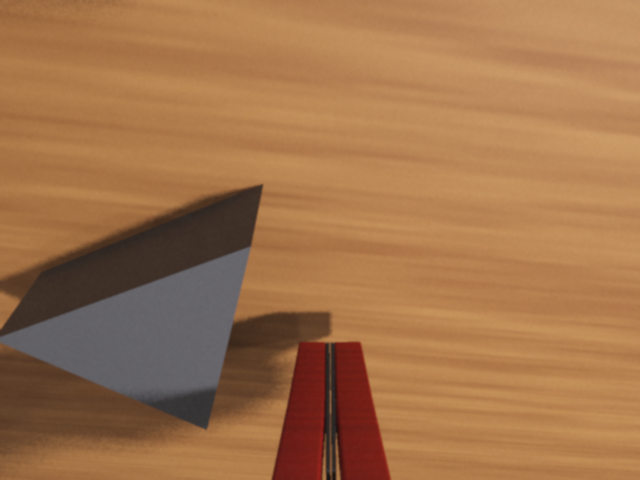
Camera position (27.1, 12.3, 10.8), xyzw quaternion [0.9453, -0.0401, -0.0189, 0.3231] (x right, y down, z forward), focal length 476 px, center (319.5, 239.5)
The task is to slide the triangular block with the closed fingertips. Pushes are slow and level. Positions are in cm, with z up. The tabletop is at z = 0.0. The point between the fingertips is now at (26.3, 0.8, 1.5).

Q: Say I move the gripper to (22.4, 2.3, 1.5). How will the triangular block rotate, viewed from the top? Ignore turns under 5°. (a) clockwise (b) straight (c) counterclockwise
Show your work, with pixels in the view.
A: The push goes from (330, 354) to (191, 326).
In the view, it goes mostly left.
The center of mass is at (162, 313). Projected to the push's height, it's at (160, 318).
The push's line passes through the center of mass.
Pushing left, through the center of mass, slides it with almost no turn.
Answer: b
